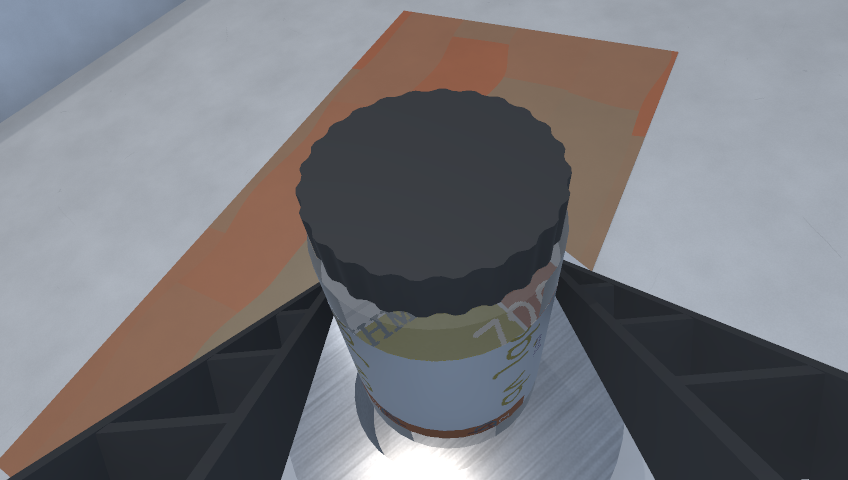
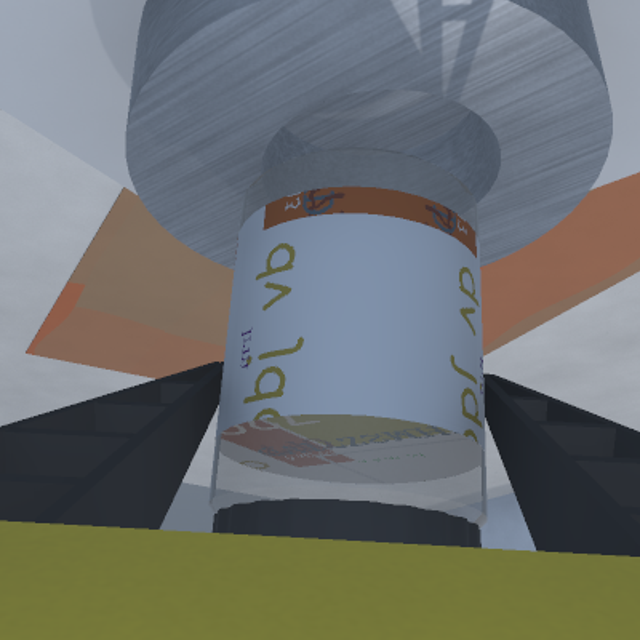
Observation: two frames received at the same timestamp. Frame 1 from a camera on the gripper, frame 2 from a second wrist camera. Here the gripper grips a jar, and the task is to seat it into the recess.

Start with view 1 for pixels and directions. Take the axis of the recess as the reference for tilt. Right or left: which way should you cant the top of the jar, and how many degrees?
Left, 5 degrees

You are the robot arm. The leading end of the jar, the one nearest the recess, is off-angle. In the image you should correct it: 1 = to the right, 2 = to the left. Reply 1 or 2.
1

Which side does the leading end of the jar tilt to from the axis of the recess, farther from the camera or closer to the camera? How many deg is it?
closer, 2°

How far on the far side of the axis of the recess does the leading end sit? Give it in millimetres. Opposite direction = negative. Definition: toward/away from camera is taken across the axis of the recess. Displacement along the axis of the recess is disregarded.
+2.0

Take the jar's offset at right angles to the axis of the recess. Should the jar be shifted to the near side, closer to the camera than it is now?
Yes
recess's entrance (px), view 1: (437, 381)
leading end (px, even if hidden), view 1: (448, 361)
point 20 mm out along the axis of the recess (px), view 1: (429, 359)
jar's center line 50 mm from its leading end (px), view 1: (441, 276)
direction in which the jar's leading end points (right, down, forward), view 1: [0.08, 0.63, 0.77]
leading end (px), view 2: (358, 213)
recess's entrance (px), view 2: (379, 174)
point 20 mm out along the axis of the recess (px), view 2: (383, 241)
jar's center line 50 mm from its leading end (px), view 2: (350, 405)
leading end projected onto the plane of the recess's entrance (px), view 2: (357, 182)
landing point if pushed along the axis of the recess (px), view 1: (451, 371)
